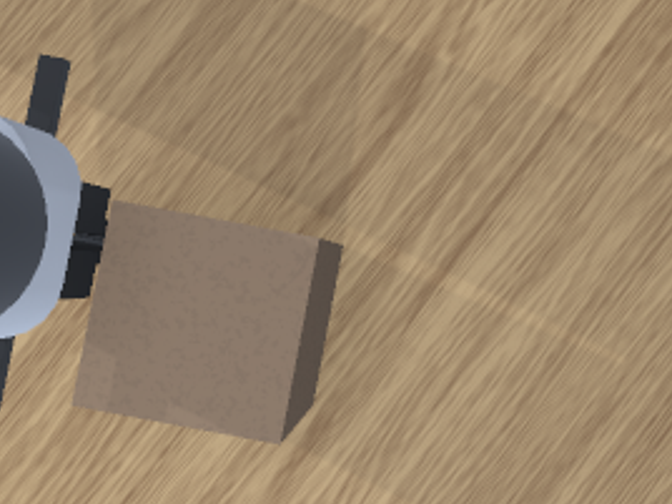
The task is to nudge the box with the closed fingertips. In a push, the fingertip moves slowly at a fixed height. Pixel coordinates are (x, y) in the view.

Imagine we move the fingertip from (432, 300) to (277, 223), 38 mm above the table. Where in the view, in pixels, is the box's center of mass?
(225, 314)

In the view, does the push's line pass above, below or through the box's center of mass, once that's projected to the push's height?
Above it

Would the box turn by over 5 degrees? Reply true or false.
true
